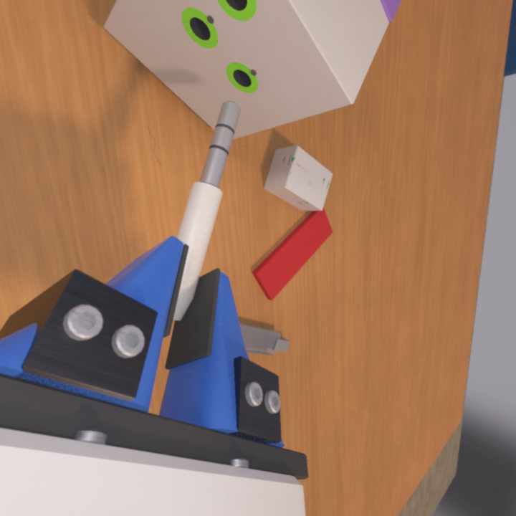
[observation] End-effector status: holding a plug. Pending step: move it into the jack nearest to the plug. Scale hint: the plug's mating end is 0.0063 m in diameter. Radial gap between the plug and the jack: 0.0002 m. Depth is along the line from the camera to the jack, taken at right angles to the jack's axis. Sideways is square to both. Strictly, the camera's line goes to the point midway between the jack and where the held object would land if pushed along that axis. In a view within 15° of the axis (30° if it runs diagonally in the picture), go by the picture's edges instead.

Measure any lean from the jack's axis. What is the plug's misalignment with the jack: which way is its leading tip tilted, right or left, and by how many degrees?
Left, 10.1 degrees
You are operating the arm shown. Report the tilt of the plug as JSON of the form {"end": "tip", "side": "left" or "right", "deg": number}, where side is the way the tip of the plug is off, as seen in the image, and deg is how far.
{"end": "tip", "side": "left", "deg": 10.1}
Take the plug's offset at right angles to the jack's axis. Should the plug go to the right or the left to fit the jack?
It should go to the left.
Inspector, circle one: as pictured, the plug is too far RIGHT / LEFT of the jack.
Right
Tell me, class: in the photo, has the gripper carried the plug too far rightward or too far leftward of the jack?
It has carried it too far rightward.
